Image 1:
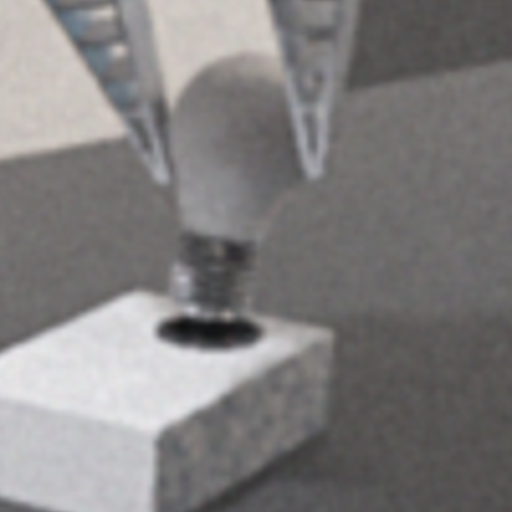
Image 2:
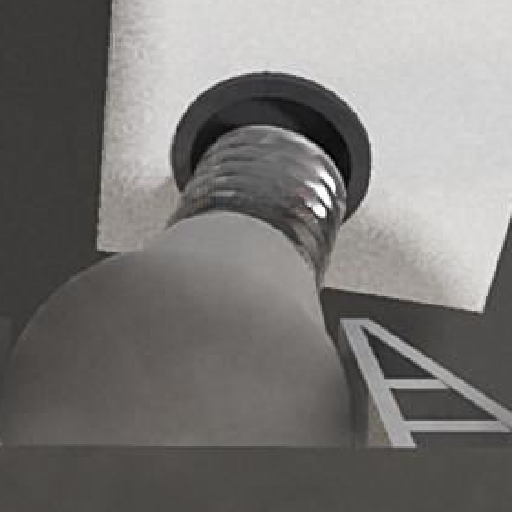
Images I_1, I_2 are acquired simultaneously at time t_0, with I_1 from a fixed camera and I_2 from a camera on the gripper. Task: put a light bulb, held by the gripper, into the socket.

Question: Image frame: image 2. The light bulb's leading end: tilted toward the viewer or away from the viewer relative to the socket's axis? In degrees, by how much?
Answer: toward, 1.0 degrees
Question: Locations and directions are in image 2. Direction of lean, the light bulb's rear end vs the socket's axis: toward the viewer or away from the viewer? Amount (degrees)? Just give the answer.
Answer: away, 1.0 degrees
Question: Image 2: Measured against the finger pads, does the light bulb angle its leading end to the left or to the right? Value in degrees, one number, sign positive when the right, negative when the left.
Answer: 16.9
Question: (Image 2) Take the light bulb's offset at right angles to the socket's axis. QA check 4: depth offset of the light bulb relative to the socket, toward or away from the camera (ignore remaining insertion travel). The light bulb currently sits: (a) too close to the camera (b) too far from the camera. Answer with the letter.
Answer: a
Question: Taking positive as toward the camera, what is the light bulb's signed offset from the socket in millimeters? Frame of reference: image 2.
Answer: +0.7 mm
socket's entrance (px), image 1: (209, 328)
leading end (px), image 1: (207, 304)
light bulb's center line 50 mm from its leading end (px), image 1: (260, 59)
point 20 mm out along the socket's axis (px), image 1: (216, 232)
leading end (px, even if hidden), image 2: (271, 187)
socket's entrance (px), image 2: (270, 166)
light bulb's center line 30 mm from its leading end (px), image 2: (193, 375)
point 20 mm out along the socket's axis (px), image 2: (253, 278)
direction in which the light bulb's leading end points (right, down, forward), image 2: [0.30, -0.53, 0.79]
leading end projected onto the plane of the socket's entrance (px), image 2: (275, 161)
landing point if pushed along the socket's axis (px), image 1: (205, 328)
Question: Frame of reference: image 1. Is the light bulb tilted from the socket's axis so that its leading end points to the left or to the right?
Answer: left
